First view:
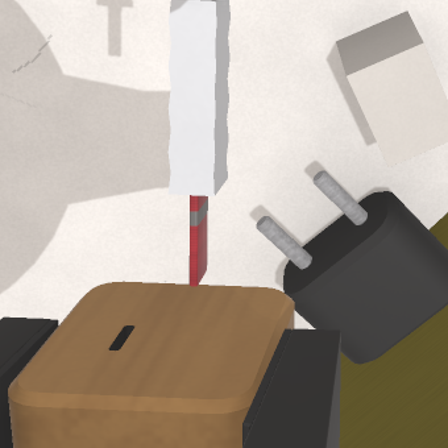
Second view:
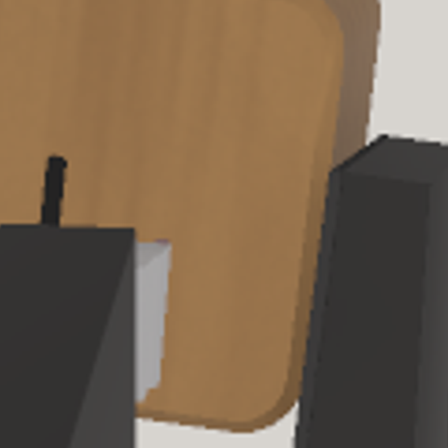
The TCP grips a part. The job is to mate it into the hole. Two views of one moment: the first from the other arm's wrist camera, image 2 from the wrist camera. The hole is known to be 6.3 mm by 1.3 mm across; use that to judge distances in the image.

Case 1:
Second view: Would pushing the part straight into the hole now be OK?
Not yet. Tilt the part's tail end 5 degrees toward the bottom of the picture, pivoting on its tip. Turn it 3 degrees clockwise, as seen from its tail end. Move the part 9.3 mm to the left and 3.2 mm toward the top of the picture. Then push it straight in.
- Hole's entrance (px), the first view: (122, 337)
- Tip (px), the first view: (198, 277)
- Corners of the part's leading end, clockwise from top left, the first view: (199, 269), (207, 269), (197, 287), (188, 286)
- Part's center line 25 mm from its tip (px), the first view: (200, 52)
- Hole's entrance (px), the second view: (52, 202)
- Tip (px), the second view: (160, 284)
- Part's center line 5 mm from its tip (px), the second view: (143, 297)
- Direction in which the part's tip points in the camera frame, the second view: [0.04, 0.02, 1.00]
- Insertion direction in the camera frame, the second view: [0.07, -0.06, 1.00]
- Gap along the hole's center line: 8.7 mm
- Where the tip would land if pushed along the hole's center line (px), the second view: (191, 253)
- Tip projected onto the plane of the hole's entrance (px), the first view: (201, 349)
